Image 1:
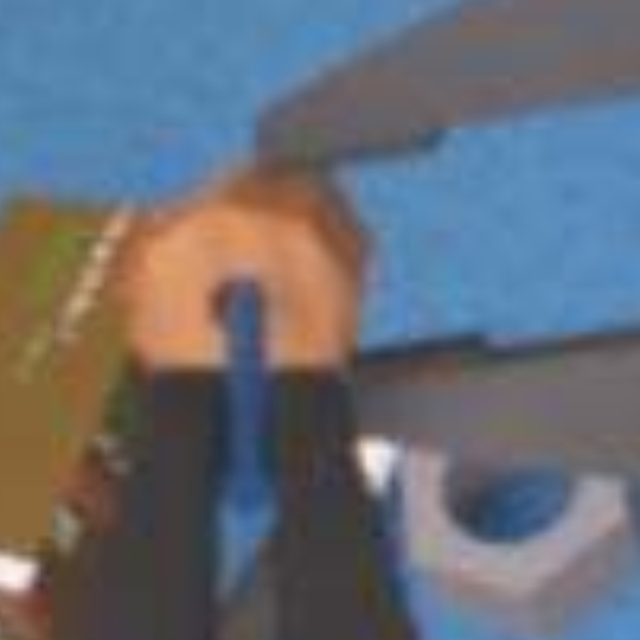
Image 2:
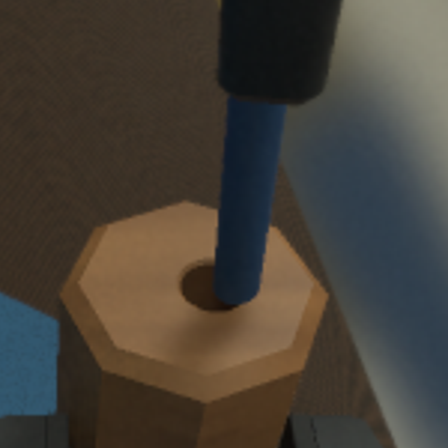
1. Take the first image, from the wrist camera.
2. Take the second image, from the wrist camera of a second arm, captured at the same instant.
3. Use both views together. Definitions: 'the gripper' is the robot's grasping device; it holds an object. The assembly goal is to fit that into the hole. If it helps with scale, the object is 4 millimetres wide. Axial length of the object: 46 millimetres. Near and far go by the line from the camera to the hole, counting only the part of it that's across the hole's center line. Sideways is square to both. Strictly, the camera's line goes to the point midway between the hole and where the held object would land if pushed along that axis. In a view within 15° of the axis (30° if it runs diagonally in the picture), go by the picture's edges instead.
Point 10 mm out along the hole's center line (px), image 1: (222, 335)
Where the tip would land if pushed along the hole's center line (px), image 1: (248, 290)
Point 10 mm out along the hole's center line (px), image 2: (232, 196)
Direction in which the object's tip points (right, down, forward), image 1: [0.00, -0.27, 0.96]
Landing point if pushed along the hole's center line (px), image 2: (233, 297)
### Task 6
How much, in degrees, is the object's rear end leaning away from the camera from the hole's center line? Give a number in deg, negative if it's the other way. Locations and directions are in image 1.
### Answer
0
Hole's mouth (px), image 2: (213, 285)
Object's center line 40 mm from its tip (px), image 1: (246, 460)
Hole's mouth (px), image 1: (237, 307)
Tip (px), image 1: (246, 294)
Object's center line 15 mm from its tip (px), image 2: (250, 160)
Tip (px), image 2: (236, 285)
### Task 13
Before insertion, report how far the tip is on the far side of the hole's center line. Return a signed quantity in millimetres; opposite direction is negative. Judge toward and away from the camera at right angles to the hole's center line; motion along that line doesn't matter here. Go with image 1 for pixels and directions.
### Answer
-2.2
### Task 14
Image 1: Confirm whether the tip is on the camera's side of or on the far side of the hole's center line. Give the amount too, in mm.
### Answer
Camera's side, 2.2 mm
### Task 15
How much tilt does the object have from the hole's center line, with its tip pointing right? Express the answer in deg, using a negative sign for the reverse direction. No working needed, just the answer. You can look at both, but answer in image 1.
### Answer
-9
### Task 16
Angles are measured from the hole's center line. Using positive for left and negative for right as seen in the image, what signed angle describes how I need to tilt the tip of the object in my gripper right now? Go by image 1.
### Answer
-9°
